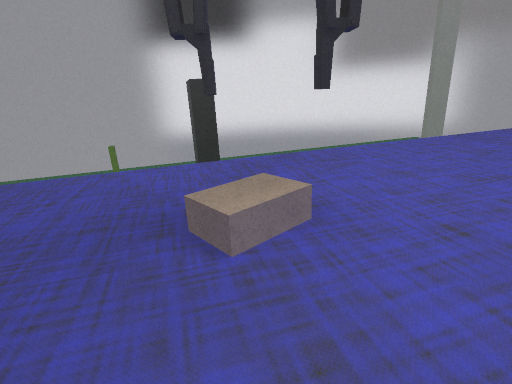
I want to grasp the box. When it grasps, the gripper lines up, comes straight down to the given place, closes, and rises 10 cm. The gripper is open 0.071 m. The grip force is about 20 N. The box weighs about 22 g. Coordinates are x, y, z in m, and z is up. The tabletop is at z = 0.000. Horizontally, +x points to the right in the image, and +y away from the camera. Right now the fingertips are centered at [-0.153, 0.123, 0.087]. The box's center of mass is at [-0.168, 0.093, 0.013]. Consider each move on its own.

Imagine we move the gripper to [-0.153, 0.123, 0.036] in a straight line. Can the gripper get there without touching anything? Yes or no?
Yes

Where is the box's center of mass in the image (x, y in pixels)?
[250, 207]

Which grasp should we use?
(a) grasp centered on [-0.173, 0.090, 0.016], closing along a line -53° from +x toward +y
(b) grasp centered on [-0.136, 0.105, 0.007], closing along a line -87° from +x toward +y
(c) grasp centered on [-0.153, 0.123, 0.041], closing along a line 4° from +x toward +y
(a)

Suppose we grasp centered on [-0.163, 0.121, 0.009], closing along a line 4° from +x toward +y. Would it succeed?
No
